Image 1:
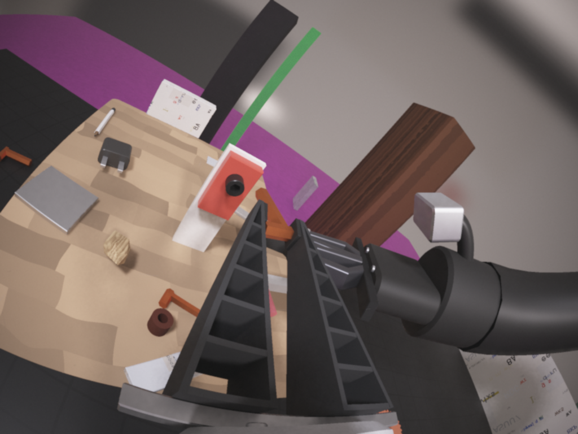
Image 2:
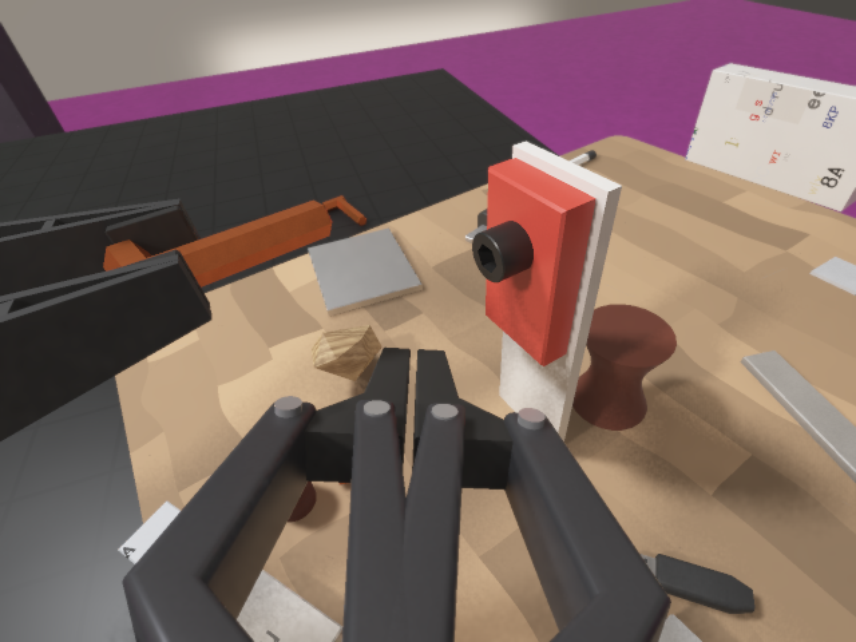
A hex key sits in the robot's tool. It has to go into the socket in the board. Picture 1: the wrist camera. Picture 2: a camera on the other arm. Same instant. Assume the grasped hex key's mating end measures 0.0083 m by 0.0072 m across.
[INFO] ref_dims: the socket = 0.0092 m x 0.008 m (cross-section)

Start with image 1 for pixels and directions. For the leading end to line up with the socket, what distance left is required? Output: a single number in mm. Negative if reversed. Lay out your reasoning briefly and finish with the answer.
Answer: Leading end at [260, 192], socket at [235, 188]
Gap along the axis ≈ 44.1 mm
Pushed straight in, it lands at [253, 160]
Its miss has a component of 22.3 px right
Scale that way ≈ 1.28 px/mm
Offset = 22.3 / 1.28 = 17.4 mm
=> 17.4

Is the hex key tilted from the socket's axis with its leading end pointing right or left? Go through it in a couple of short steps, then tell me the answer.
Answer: Leading end at [260, 192]
30 mm back along its center line: [278, 223]
If it were straight, that would be at [267, 223]
The difference has a component of 10.5 px right
At about 1.87 px/mm, that's 10.5 / 1.87 = 5.6 mm
Its tail end leans asin(5.6 / 30) = 11° that way, so its leading end points left
=> Left

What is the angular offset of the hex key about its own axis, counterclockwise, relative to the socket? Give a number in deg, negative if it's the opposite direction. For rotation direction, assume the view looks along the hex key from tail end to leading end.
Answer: 4

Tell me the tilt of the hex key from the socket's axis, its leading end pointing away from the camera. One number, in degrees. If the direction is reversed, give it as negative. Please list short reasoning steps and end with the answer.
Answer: Leading end at [260, 192]
30 mm back along its center line: [278, 223]
If it were straight, that would be at [267, 223]
The difference has a component of 2.2 px away from the camera
At about 1.4 px/mm, that's 2.2 / 1.4 = 1.6 mm
Its tail end leans asin(1.6 / 30) = 3° that way, so its leading end points towards the camera
=> -3

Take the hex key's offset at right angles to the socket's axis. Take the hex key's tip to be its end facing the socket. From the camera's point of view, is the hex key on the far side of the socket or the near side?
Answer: The near side

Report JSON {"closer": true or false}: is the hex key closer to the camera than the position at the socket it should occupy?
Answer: {"closer": true}
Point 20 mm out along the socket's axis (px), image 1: [236, 203]
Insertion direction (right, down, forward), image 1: [-0.21, -0.63, 0.75]
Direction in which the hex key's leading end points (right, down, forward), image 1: [-0.39, -0.63, 0.67]
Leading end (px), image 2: [323, 217]
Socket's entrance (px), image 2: [486, 258]
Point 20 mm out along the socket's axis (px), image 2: [428, 284]
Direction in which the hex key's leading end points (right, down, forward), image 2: [0.75, -0.43, 0.51]
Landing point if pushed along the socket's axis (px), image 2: [485, 161]

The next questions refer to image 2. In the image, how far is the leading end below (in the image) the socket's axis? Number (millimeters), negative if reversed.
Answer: -24.4

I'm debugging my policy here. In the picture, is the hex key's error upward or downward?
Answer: Upward

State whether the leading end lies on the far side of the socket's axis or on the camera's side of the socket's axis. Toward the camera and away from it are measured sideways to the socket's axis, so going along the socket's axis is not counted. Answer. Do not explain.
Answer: Camera's side

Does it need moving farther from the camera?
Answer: Yes.

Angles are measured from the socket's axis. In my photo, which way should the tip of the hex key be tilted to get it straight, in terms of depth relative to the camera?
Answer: Toward the camera

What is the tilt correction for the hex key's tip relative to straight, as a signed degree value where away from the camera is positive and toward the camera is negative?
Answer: -11°
